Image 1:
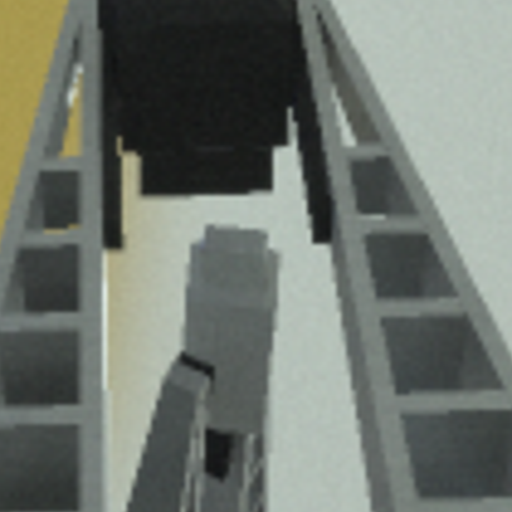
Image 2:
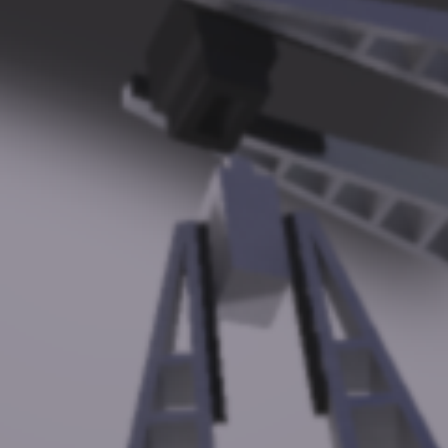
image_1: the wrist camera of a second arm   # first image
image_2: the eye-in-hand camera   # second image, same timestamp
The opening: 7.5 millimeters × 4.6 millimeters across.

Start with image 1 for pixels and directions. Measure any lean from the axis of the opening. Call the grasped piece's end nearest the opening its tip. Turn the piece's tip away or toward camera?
away
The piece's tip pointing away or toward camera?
toward
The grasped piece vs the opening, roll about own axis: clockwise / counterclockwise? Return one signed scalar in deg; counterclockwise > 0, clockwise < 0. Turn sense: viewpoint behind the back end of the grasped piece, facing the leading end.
8
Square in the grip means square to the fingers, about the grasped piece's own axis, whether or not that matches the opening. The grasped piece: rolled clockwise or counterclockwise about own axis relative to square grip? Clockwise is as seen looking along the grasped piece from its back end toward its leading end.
Clockwise
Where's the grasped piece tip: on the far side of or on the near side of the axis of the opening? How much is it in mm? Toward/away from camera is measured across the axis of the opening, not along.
2 mm to the near side
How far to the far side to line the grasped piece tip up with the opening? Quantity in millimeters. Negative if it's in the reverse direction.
2
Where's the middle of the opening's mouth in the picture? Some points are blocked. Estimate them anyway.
(203, 163)
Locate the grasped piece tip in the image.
(235, 240)
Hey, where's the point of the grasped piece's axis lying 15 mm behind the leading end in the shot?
(228, 338)
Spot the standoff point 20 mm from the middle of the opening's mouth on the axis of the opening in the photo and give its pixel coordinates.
(207, 306)
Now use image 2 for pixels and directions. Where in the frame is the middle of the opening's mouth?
(219, 117)
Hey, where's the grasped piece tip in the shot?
(232, 174)
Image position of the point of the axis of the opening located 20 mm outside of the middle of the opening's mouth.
(235, 213)
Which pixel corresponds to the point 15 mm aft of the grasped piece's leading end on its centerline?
(243, 244)
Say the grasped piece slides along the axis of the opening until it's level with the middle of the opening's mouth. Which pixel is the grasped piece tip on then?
(226, 136)
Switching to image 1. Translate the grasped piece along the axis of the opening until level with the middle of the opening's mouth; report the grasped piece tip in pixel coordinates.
(234, 179)
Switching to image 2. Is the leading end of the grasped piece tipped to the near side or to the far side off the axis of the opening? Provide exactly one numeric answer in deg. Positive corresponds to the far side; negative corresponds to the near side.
4
